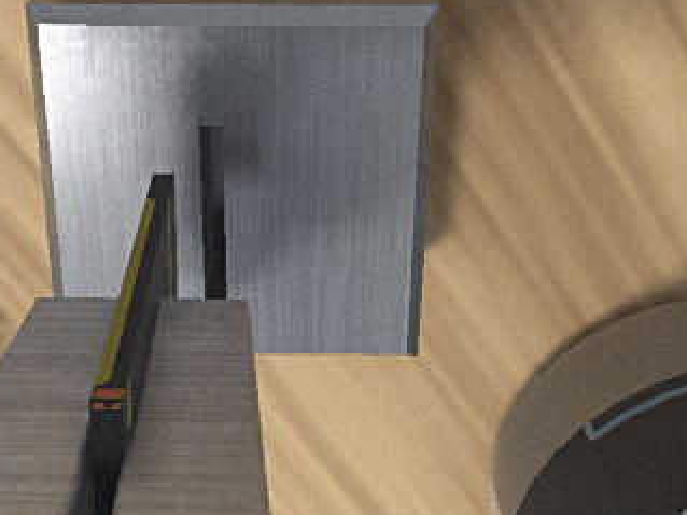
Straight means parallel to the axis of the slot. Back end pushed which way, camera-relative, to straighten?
Away from the camera.

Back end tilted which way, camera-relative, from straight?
Toward the camera.

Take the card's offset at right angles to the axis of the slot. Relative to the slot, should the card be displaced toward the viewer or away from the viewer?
Toward the viewer

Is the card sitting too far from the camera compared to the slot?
Yes

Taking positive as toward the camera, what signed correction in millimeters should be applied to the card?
+2 mm

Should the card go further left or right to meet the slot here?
right

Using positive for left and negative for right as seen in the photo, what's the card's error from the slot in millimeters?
+4 mm

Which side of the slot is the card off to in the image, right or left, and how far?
Left, 4 mm
